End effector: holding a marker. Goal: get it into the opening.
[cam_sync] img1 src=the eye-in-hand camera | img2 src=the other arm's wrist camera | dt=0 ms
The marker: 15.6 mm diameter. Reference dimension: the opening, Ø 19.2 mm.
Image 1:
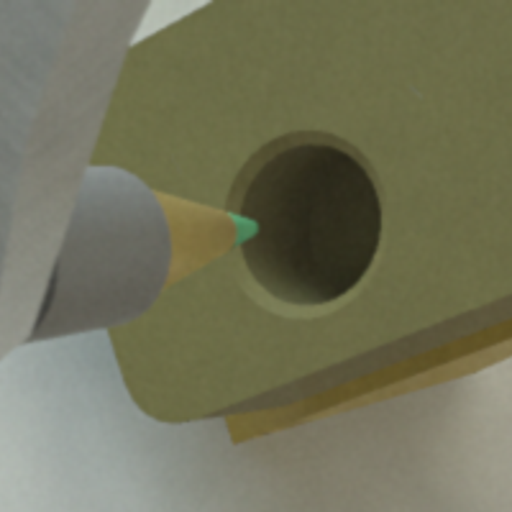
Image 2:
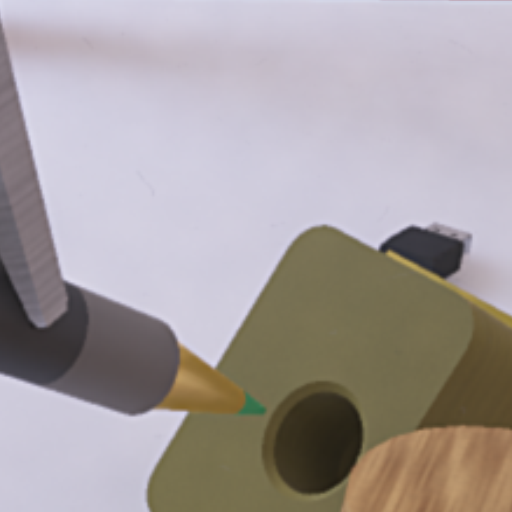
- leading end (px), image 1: (251, 228)
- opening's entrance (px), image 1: (303, 225)
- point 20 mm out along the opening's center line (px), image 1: (227, 223)
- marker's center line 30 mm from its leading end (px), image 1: (114, 246)
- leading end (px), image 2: (262, 410)
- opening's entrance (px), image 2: (312, 440)
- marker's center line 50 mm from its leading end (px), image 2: (59, 336)
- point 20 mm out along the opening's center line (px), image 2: (244, 409)
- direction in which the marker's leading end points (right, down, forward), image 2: [0.69, 0.24, 0.69]
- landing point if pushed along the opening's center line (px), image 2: (319, 437)
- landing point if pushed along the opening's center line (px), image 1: (314, 229)
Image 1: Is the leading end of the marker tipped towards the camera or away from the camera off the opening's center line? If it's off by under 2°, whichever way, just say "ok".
ok
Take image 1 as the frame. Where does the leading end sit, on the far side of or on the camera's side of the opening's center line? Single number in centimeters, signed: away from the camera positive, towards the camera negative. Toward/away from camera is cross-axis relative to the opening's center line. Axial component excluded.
-0.16
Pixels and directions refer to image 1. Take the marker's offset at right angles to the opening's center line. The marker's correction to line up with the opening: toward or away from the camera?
Away
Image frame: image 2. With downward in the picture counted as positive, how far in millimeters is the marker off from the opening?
-1.1 mm
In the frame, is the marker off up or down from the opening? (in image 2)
up
